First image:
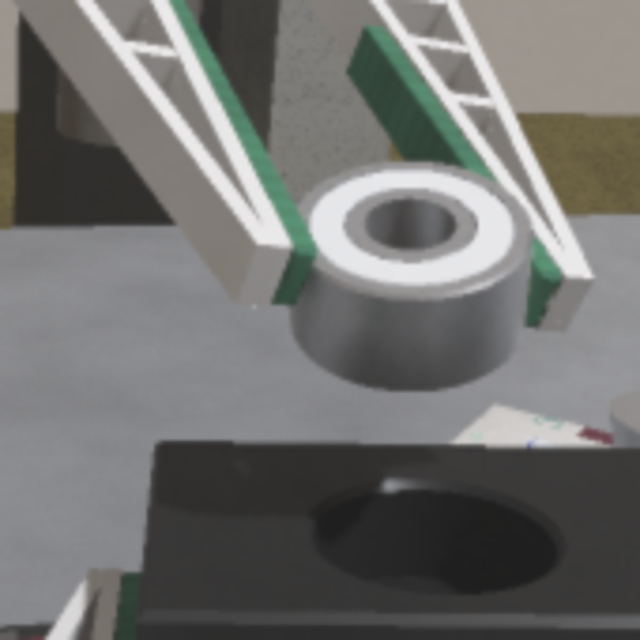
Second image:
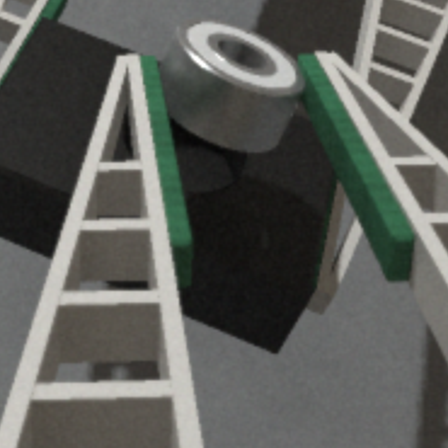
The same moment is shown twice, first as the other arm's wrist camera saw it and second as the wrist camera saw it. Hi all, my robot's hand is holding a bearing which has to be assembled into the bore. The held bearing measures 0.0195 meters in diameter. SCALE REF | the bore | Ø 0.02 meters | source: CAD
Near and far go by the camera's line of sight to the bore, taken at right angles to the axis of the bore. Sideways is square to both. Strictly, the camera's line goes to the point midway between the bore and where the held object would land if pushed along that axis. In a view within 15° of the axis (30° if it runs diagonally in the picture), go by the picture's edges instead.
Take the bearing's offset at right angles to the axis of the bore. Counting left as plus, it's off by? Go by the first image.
3.4 mm
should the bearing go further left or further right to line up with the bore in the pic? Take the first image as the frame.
further right
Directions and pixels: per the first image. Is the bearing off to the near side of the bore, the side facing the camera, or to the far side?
far
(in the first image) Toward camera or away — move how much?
7.3 mm toward the camera.
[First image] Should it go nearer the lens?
Yes
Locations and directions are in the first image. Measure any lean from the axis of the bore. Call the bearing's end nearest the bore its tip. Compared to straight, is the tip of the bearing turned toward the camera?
No
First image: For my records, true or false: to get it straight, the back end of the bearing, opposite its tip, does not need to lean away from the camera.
False
